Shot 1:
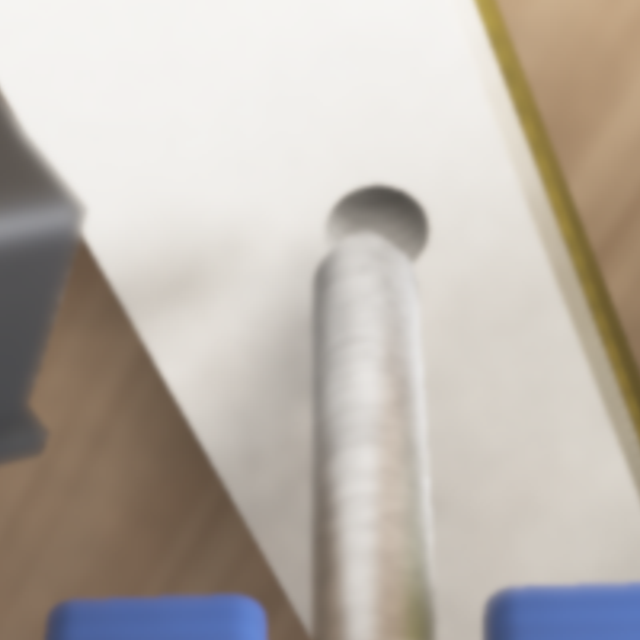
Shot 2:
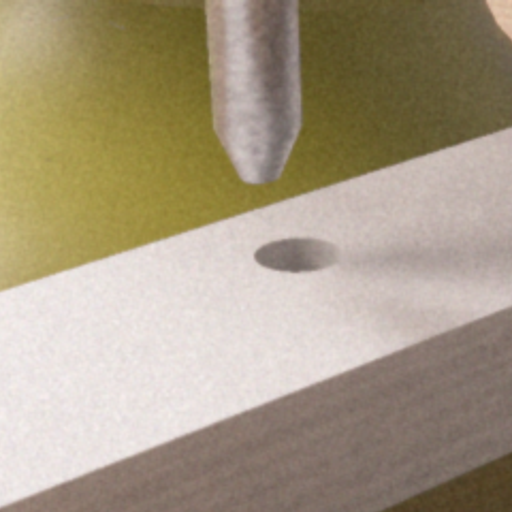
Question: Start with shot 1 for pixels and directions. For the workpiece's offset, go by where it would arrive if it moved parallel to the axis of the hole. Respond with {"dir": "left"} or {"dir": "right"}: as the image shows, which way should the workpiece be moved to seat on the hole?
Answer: {"dir": "right"}
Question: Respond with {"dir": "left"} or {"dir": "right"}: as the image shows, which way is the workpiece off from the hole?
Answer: {"dir": "left"}
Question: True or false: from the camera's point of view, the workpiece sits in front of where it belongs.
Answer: True
